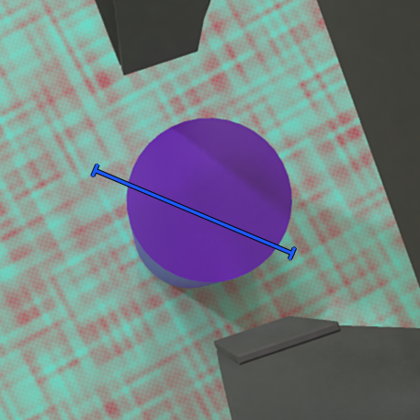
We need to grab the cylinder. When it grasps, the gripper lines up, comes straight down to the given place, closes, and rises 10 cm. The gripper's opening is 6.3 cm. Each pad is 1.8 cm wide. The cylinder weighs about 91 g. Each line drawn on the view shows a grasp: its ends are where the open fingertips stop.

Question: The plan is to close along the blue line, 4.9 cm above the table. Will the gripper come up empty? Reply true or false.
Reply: false
